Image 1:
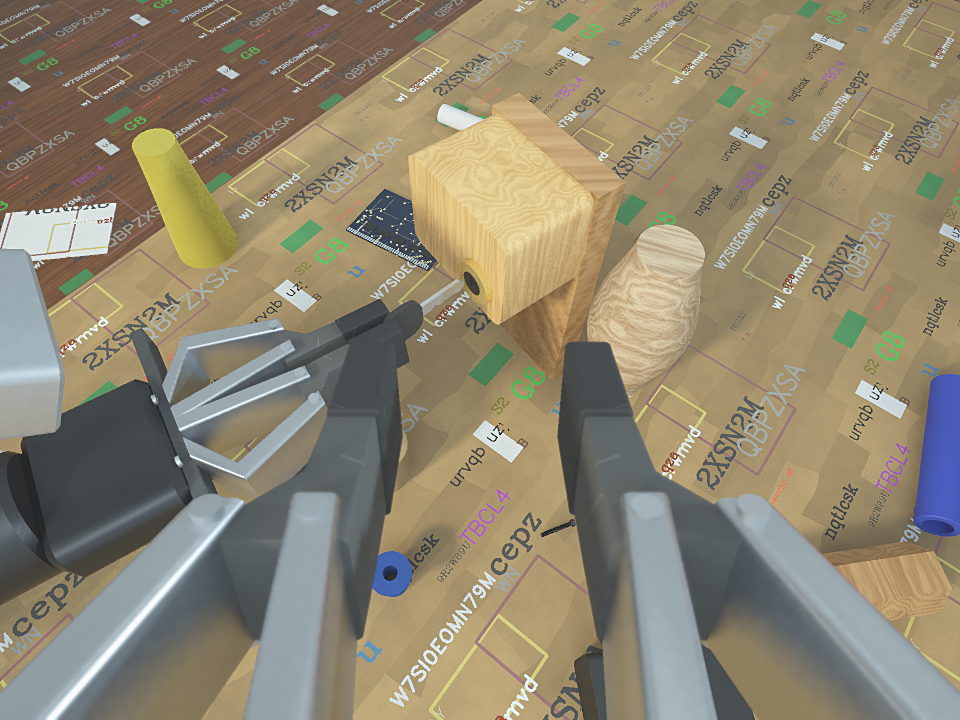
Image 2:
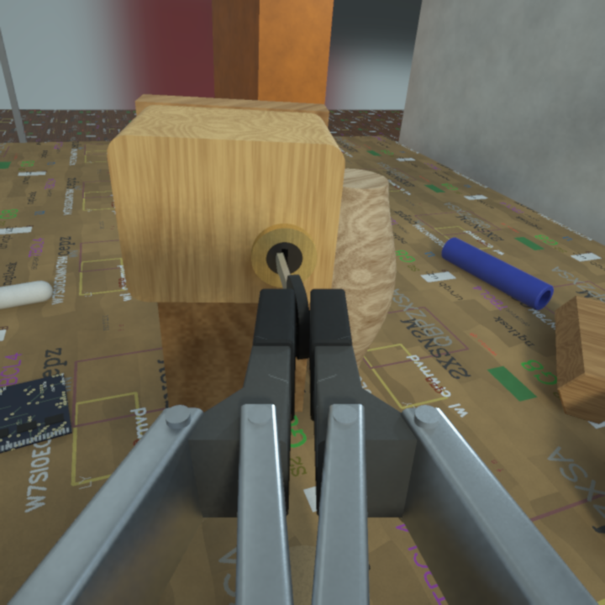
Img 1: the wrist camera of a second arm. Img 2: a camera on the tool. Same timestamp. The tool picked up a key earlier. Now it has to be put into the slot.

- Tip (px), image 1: (462, 282)
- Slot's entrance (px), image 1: (471, 283)
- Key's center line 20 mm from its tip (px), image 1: (432, 303)
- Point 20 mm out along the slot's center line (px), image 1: (439, 302)
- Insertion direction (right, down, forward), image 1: [0.80, -0.51, 0.32]
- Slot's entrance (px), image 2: (284, 258)
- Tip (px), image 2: (278, 259)
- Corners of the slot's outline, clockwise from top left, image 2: (281, 248), (288, 248), (287, 268), (280, 268)
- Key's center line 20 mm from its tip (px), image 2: (287, 286)
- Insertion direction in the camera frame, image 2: [-0.09, -0.53, 0.84]
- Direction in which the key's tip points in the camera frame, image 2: [-0.18, -0.51, 0.84]
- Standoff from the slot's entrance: 4 mm
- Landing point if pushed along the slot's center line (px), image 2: (278, 254)
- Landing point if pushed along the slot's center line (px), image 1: (469, 278)
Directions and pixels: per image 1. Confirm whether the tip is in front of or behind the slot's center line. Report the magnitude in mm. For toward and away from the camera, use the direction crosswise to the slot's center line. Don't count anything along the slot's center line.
0 mm
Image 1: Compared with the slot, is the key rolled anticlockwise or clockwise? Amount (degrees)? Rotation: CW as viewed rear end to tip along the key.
4° anticlockwise
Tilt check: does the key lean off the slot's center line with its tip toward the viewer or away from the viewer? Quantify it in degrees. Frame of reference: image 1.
4° away
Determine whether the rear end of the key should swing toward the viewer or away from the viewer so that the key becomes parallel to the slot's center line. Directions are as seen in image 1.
Away
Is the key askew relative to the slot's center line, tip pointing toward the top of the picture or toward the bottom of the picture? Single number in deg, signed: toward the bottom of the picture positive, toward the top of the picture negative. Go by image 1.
-4
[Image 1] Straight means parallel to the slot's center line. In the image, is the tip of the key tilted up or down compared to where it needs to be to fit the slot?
up
